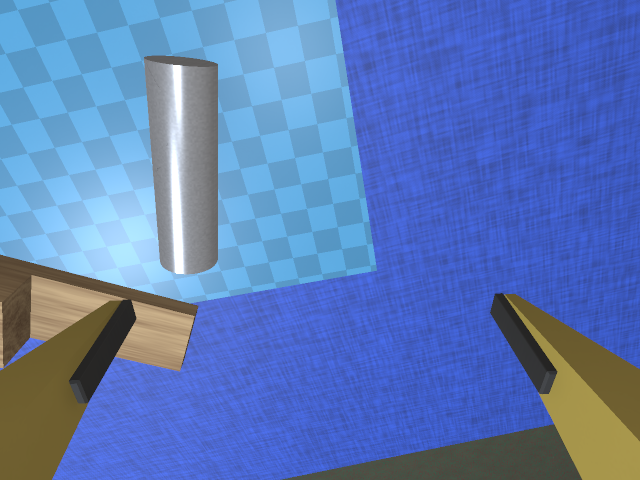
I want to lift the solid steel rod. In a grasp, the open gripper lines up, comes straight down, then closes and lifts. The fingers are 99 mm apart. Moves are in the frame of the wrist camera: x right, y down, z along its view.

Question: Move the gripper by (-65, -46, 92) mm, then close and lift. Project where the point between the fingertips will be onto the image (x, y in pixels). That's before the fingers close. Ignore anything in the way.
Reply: (188, 183)

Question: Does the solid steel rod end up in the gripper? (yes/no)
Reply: yes

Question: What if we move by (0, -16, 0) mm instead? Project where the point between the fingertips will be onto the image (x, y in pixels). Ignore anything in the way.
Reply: (314, 246)

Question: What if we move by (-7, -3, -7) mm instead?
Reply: (288, 297)

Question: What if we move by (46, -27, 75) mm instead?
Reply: (416, 220)

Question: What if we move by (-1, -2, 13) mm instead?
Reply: (312, 293)
